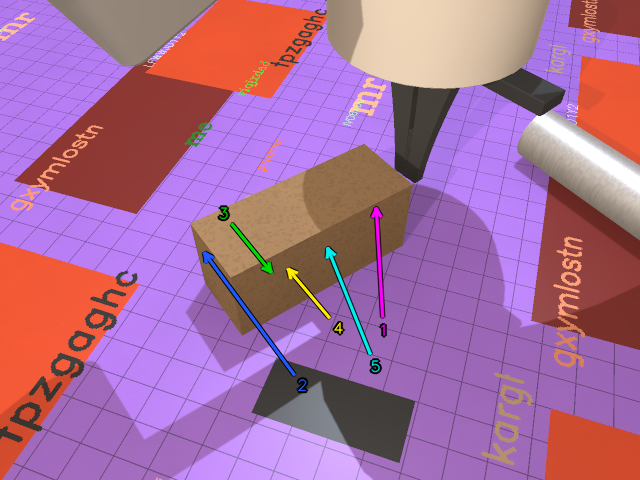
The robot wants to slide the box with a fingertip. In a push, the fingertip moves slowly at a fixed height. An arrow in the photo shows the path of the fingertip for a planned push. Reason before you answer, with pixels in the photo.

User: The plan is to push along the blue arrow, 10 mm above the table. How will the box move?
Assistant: Center of mass: [305, 235]
Path: [294, 374] to [204, 253]
Looking along the push, its line passes 38 mm left of the center of mass.
Pushing on the left turns it clockwise.
Answer: It slides, and turns clockwise by about 45° (seen from above).
